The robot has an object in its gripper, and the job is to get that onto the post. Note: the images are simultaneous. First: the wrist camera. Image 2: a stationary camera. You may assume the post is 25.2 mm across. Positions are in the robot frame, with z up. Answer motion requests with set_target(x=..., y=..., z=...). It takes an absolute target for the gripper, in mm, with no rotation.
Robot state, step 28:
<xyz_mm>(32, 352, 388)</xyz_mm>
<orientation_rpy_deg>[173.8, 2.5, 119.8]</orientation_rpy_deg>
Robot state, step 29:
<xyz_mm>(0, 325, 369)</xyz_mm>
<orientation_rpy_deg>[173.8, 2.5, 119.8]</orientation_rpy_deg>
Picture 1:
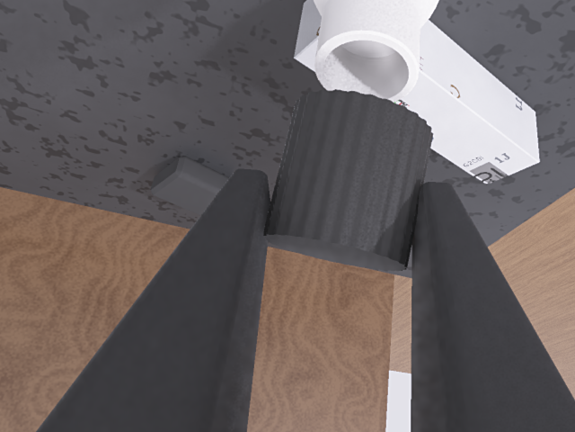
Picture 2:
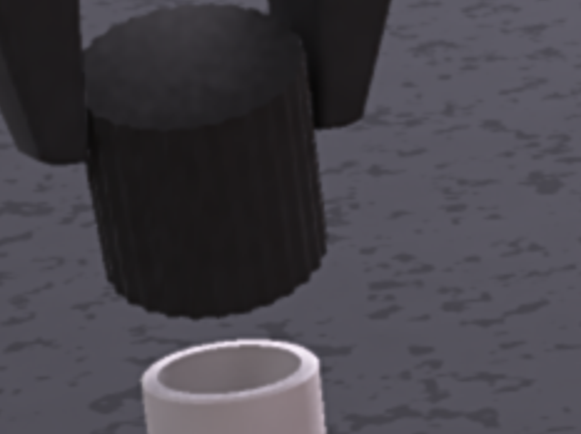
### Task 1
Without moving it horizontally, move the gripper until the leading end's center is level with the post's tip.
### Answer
set_target(x=0, y=325, z=352)
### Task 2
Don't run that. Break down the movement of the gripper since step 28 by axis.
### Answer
(-32, -27, -19)
